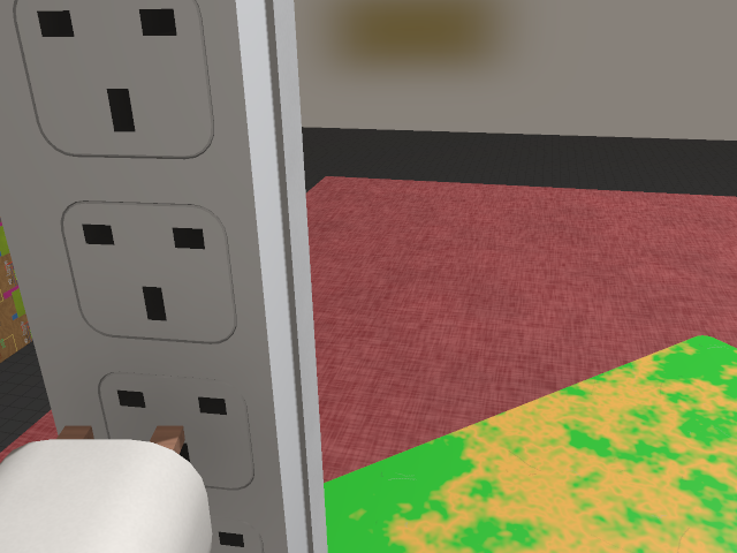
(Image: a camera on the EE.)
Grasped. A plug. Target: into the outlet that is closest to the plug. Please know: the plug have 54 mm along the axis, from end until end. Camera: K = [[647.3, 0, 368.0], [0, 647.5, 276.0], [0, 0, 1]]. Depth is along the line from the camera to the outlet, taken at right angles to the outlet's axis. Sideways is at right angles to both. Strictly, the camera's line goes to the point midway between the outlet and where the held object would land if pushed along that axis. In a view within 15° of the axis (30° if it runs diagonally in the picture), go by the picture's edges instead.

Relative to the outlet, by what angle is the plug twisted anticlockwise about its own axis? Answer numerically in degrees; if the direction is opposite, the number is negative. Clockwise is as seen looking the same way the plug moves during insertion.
-1
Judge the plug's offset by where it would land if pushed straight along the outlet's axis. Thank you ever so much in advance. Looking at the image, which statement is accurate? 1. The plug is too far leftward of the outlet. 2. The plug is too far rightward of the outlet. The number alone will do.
1
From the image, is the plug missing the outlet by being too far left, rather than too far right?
Yes
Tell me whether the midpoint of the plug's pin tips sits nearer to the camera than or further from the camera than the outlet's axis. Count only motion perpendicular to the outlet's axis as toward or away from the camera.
Further
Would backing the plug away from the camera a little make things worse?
Yes
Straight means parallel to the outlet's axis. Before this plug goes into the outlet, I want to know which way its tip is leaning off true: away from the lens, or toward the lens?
Away from the lens
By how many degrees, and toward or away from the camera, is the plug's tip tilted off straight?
6 degrees, away from the camera.
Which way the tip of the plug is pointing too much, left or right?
It points too much to the left.
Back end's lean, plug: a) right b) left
a
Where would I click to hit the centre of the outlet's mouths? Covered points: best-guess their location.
[176, 432]
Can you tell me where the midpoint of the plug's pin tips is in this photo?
[132, 462]
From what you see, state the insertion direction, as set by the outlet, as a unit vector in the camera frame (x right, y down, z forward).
[0.17, -0.40, 0.90]
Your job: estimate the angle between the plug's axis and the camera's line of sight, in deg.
44
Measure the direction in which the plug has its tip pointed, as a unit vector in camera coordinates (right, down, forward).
[0.00, -0.40, 0.91]
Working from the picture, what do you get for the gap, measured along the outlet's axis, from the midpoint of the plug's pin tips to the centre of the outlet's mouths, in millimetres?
11.1
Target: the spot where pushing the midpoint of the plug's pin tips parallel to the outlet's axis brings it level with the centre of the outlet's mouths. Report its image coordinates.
[153, 434]
